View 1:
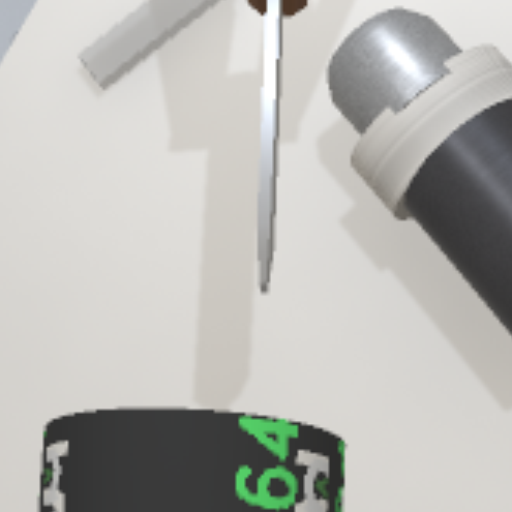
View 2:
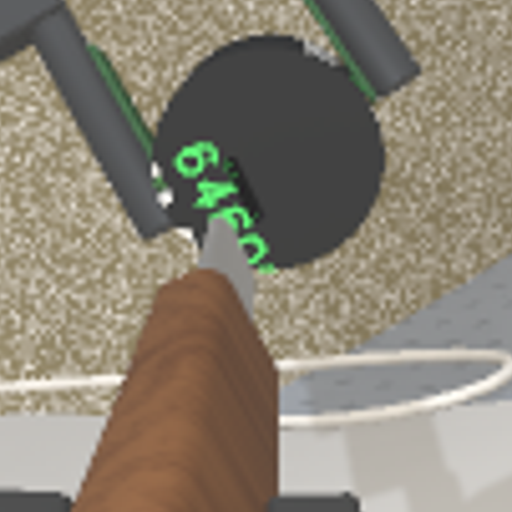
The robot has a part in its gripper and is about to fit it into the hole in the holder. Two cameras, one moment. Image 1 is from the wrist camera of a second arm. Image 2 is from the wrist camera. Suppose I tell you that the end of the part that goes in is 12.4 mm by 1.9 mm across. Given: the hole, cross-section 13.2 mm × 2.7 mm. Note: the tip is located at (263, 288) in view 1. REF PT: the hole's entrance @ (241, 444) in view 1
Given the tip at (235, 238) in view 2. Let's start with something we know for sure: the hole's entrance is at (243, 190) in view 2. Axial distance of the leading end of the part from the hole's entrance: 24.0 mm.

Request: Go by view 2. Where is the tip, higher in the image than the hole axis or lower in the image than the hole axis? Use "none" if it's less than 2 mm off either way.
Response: Lower
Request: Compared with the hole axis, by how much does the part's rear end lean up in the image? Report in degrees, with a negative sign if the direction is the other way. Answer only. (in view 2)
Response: 0
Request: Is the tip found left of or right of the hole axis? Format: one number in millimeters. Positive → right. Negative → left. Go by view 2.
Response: -0.6
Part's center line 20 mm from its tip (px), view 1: (268, 163)
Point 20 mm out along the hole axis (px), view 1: (248, 309)
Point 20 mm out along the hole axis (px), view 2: (239, 214)
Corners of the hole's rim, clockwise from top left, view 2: (221, 162), (234, 155), (266, 218), (252, 224)
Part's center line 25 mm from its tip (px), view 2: (227, 281)
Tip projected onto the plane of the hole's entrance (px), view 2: (240, 207)
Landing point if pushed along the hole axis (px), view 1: (255, 448)
